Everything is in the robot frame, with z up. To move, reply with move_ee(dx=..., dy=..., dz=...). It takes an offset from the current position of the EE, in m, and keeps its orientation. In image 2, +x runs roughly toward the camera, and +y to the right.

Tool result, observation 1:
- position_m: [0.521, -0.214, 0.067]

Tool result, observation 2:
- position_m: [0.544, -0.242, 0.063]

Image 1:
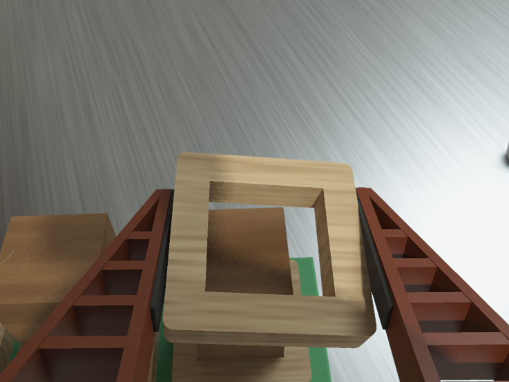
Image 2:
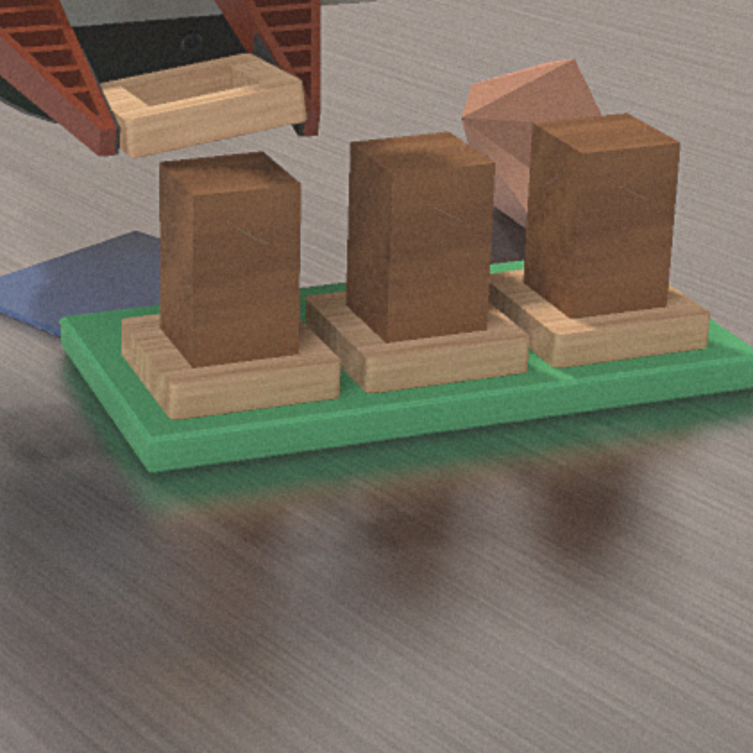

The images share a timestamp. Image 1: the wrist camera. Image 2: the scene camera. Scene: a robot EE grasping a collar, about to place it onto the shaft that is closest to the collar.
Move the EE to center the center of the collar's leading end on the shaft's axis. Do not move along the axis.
move_ee(dx=0.006, dy=0.006, dz=0.000)
